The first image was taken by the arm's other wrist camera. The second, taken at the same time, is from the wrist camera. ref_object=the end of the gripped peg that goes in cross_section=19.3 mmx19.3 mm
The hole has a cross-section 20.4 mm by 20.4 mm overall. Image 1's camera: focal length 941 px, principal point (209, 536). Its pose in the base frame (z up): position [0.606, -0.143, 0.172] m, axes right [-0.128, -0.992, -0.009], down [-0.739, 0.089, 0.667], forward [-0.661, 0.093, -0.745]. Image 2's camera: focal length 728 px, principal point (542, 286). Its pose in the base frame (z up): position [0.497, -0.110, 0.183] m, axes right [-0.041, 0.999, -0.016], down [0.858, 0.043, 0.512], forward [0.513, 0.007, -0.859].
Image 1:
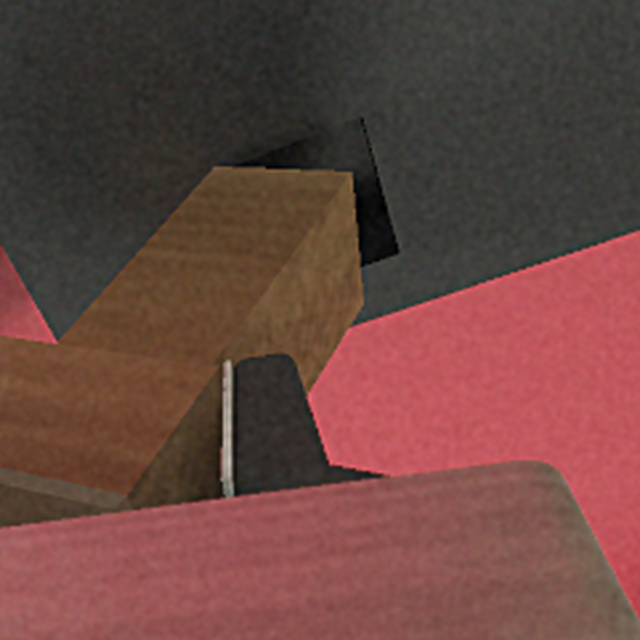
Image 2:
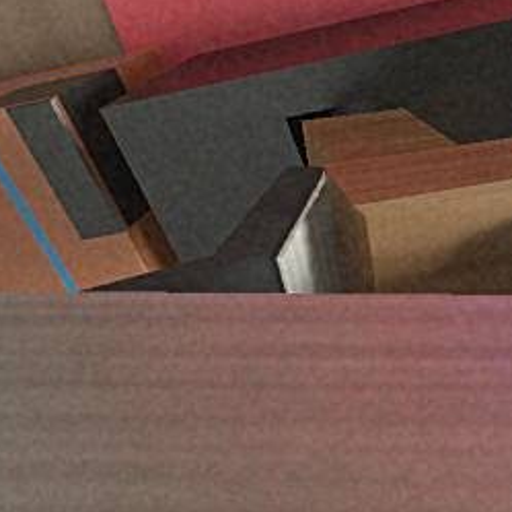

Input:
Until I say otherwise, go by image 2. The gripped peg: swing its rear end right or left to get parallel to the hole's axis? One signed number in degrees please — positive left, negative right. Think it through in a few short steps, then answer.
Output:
Tip at (360, 164)
50 mm back along its center line: (445, 256)
If it were straight, that would be at (275, 301)
The difference has a component of 163.7 px right
At about 7.28 px/mm, that's 163.7 / 7.28 = 22.5 mm
Its rear end leans asin(22.5 / 50) = 27° that way, so its tip points left
So: 27

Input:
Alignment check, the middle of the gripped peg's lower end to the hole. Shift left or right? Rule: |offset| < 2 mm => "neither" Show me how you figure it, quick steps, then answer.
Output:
Tip at (360, 164), hole at (351, 156)
Gap along the axis ≈ 5.3 mm
Pushed straight in, it lands at (367, 154)
Its miss has a component of 15.5 px right
Scale that way ≈ 4.97 px/mm
Offset = 15.5 / 4.97 = 3.1 mm
So: Left

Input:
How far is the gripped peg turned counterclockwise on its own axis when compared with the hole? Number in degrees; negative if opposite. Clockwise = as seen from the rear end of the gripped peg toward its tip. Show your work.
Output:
Across its tip, its midline runs from (310, 171) to (409, 157)
Matched to the hole, that would run from (312, 181) to (407, 147)
So it's rolled about 12° clockwise
So: -12

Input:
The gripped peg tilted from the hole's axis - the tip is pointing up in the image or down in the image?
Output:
Down
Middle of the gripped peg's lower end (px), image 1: (290, 236)
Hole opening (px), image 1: (310, 214)
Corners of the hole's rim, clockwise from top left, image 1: (215, 173), (362, 115), (400, 253), (265, 300)
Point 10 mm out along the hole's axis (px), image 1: (316, 245)
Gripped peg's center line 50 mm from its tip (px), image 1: (107, 485)
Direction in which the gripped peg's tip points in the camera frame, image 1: [0.44, -0.71, 0.55]
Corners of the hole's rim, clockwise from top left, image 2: (284, 117), (384, 96), (415, 193), (322, 211)
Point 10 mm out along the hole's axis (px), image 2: (338, 175)
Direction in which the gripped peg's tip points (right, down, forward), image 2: [-0.44, -0.39, 0.81]
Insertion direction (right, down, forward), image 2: [0.02, -0.51, 0.86]
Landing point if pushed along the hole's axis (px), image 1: (288, 220)
